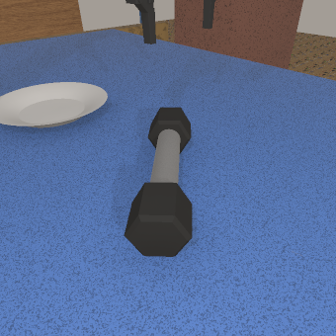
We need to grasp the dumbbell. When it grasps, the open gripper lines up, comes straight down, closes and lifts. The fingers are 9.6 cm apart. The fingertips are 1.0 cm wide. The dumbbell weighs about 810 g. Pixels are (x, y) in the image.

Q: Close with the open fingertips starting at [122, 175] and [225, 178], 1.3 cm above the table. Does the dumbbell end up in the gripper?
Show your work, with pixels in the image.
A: Way in: clear.
The fingers overlap it by 2.0 cm from their tips.
Width at the pads: 2.3 cm
Once gripped, the pads press on it head-on.
Weight: about 810 g
Center of mass: [166, 165], 0.7 cm horizontally from the middle of where it's gripped
The pads can hold that.
Answer: Yes
